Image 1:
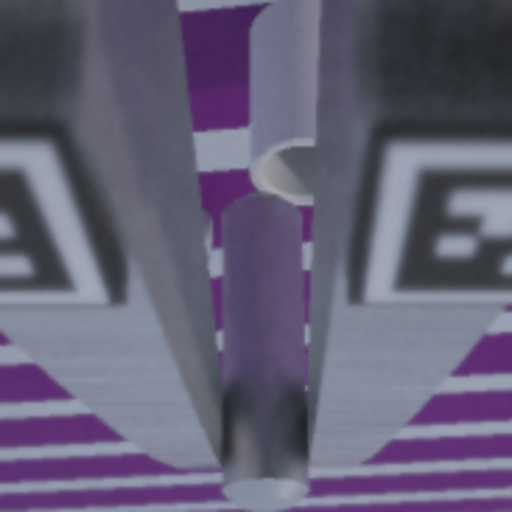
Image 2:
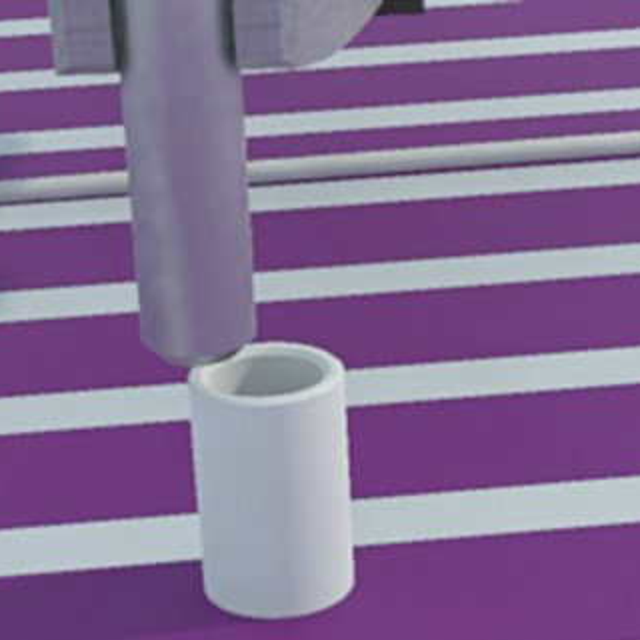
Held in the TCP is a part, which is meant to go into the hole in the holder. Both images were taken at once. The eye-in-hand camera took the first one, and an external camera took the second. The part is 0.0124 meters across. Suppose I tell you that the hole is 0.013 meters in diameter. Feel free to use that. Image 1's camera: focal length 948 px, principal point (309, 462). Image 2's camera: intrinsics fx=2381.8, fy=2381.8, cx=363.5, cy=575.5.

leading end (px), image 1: (262, 207)
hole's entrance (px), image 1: (304, 175)
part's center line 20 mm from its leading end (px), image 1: (263, 324)
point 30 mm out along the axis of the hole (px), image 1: (307, 353)
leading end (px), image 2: (200, 351)
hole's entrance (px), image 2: (265, 371)
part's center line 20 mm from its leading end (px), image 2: (187, 174)
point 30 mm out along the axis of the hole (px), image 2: (248, 105)
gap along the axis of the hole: 3.8 mm
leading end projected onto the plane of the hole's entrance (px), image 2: (202, 383)
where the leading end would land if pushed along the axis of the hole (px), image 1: (262, 186)
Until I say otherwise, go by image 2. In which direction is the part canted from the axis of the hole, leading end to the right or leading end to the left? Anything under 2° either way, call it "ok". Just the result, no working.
ok
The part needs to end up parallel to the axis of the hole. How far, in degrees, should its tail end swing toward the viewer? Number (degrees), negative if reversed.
-1
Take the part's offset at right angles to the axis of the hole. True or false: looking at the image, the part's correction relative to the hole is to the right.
True
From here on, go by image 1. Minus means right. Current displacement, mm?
6.7 mm
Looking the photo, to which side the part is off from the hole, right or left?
Left
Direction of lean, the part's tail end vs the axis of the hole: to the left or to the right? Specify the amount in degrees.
1° right
